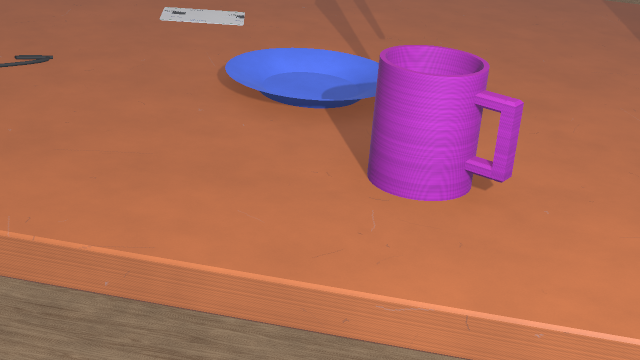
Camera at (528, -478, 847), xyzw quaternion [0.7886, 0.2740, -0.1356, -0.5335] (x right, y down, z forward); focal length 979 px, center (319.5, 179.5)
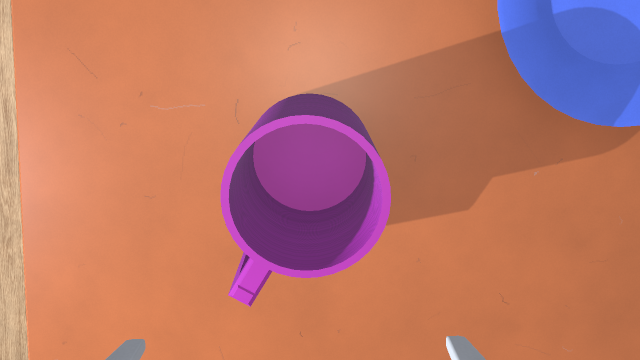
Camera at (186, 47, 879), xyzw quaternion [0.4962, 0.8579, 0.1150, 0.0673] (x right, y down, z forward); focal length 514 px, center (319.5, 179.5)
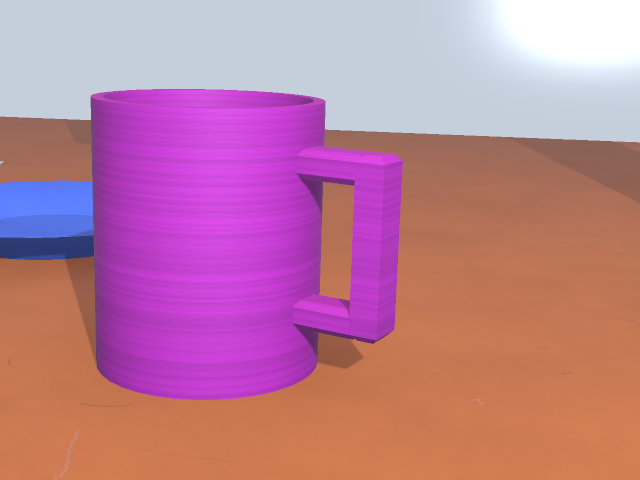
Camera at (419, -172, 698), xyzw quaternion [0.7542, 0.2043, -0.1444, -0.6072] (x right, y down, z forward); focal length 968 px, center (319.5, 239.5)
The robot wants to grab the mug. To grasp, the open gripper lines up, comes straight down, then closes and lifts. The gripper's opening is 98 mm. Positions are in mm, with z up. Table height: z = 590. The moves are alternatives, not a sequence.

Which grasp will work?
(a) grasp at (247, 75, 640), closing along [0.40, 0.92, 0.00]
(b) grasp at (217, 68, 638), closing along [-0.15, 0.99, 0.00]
(a)

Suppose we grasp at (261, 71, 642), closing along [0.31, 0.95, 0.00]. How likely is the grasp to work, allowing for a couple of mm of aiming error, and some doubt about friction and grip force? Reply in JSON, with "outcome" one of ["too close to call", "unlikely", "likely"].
{"outcome": "too close to call"}

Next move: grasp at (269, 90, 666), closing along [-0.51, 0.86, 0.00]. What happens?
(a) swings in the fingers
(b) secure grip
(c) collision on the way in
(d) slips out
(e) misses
d

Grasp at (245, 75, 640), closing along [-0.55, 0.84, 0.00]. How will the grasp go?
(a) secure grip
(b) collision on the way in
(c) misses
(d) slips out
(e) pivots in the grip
a

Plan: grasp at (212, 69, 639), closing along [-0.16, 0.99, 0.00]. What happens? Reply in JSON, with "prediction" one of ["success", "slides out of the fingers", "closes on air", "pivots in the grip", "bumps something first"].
{"prediction": "slides out of the fingers"}

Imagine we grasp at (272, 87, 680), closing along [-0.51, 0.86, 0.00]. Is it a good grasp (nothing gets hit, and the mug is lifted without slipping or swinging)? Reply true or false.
false

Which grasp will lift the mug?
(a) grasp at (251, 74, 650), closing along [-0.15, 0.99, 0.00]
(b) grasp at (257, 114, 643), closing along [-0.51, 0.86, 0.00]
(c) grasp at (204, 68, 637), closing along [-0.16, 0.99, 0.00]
(a)
